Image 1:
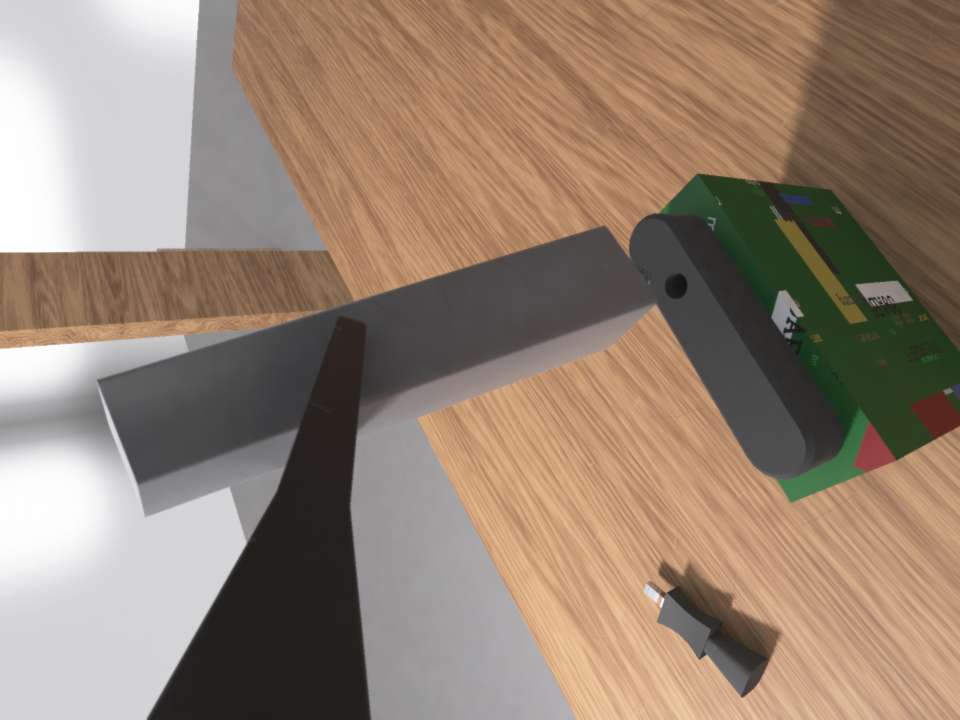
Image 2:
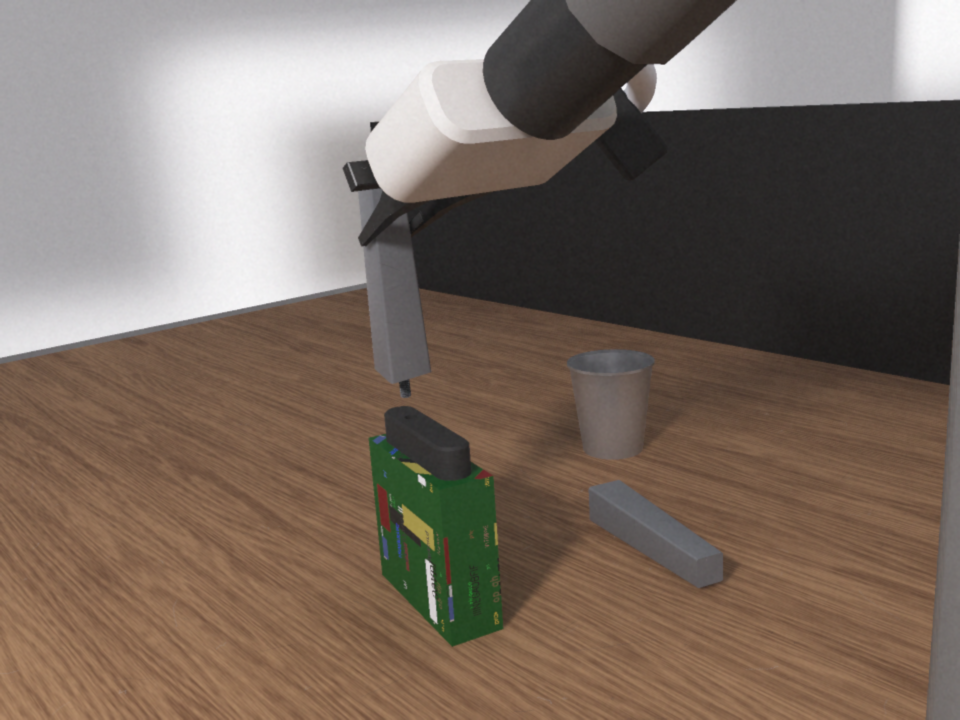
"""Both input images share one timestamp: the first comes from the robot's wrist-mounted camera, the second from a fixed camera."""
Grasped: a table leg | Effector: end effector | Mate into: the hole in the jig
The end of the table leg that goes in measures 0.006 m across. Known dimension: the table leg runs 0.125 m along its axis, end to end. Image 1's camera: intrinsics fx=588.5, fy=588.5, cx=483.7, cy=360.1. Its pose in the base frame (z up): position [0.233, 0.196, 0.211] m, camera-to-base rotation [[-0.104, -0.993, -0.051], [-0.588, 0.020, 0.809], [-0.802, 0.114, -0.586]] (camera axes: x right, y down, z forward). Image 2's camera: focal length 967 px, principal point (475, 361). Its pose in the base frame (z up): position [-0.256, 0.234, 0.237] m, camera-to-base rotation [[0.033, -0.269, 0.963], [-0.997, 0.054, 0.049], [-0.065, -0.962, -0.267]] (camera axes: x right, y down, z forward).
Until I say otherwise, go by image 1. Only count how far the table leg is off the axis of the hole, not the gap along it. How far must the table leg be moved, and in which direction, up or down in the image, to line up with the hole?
3.0 mm down
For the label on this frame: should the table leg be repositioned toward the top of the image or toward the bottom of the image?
Bottom
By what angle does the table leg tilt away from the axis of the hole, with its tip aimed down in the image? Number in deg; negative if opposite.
-10
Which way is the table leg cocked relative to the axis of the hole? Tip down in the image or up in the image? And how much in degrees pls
Up, 10°
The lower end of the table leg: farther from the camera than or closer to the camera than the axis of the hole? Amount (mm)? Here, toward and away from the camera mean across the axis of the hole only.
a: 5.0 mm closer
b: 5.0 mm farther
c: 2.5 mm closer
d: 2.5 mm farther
d
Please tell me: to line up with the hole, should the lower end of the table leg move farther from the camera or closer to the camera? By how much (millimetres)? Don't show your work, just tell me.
Closer, 2.5 mm
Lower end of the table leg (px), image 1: (642, 276)
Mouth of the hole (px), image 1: (676, 285)
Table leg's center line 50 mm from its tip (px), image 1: (501, 324)
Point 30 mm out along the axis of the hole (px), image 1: (601, 290)
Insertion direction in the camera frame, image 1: [0.80, -0.11, 0.59]
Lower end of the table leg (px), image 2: (406, 395)
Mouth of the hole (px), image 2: (411, 416)
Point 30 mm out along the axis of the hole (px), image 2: (406, 363)
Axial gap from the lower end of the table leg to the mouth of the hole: 11.2 mm
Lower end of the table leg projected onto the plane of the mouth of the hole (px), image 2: (407, 415)
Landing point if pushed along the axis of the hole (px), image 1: (668, 275)
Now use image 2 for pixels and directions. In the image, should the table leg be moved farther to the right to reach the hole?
Yes
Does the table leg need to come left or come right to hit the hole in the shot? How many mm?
Right, 1.8 mm
